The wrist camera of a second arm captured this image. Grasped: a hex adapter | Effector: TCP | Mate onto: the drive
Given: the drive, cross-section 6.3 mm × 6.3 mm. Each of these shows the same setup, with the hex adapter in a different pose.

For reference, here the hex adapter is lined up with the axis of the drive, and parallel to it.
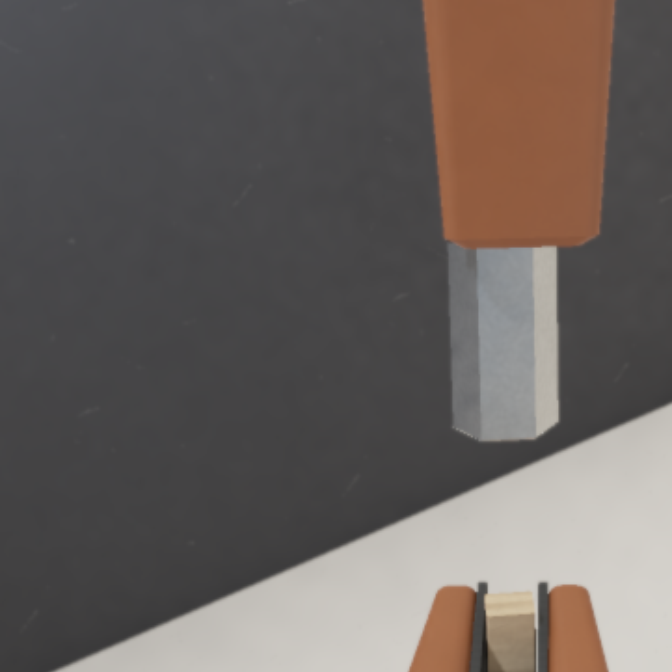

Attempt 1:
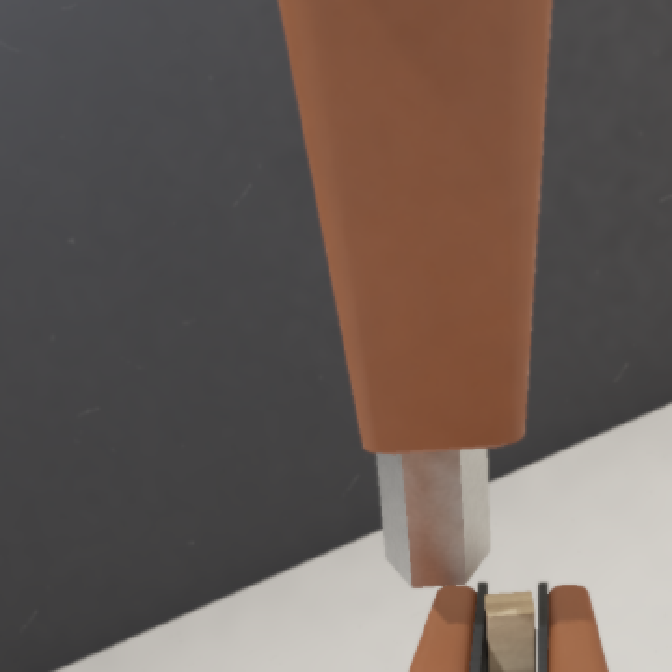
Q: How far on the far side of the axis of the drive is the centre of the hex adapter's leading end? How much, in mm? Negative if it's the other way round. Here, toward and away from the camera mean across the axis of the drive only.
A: -0.6
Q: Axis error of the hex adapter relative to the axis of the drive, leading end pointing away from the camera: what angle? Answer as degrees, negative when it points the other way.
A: +17
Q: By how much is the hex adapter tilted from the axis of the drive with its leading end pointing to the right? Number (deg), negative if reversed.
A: +1
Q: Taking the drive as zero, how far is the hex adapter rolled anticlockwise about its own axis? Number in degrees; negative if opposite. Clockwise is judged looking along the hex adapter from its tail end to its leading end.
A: 0
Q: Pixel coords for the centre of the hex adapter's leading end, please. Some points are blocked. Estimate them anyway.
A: [438, 556]
